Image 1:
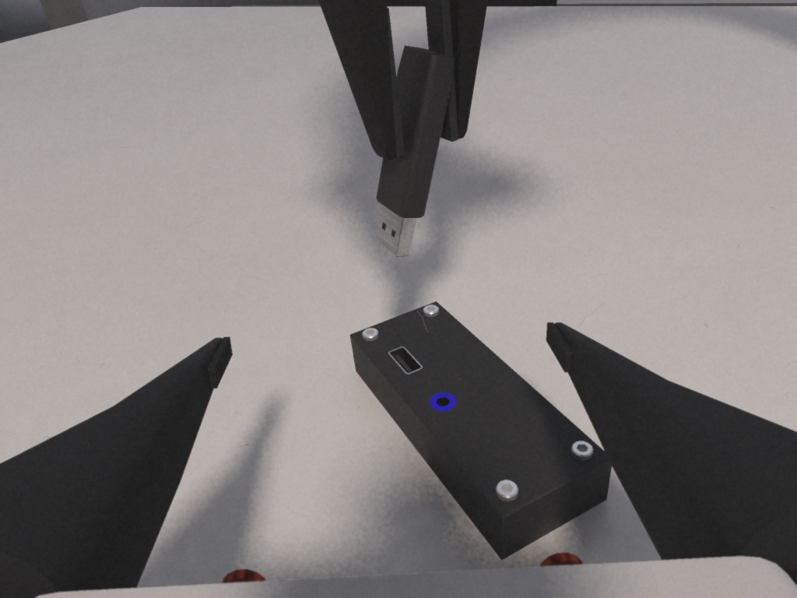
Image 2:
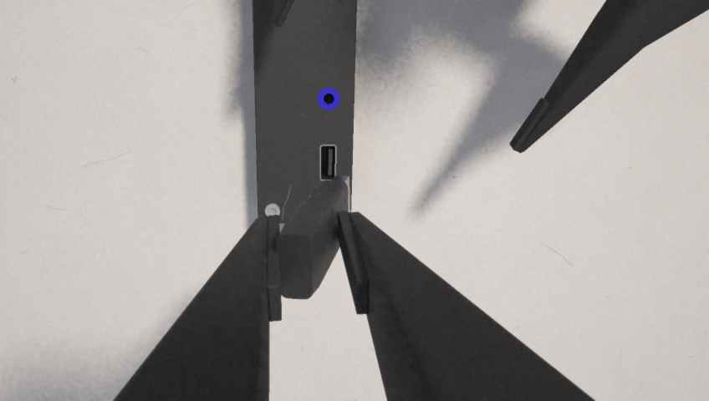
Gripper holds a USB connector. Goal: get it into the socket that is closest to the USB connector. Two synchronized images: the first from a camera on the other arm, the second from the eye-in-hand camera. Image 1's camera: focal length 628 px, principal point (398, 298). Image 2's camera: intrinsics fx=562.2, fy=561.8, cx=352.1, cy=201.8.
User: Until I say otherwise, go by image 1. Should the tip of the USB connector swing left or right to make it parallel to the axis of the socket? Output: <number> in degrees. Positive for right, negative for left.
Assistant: 15.7

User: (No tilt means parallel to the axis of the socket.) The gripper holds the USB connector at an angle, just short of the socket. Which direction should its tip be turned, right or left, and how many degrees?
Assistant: Right, 15.7 degrees

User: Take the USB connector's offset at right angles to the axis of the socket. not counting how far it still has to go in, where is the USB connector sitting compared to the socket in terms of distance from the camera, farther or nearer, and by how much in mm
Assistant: nearer, 0.6 mm

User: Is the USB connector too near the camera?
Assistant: Yes

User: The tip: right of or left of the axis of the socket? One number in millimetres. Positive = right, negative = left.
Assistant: -0.4

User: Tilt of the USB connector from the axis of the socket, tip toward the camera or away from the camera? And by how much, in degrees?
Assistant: 7.2° toward

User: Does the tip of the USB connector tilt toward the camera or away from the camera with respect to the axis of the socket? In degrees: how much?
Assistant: 7.2° toward

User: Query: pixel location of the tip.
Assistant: (391, 248)

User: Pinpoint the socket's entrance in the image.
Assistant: (405, 360)

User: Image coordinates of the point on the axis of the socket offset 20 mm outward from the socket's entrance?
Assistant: (399, 309)

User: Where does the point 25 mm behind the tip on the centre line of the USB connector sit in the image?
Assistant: (408, 162)

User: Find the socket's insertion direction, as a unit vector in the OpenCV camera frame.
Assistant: [0.09, 0.83, 0.56]

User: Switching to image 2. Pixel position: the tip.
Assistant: (342, 195)

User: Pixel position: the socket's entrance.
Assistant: (328, 162)

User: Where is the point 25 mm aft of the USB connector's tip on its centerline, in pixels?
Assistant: (324, 223)

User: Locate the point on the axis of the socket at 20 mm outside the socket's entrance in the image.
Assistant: (333, 177)

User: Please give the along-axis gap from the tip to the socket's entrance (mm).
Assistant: 41.8

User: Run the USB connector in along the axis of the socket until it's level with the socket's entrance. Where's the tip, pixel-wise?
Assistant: (329, 161)

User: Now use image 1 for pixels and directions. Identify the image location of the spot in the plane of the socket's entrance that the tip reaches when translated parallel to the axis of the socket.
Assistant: (404, 361)
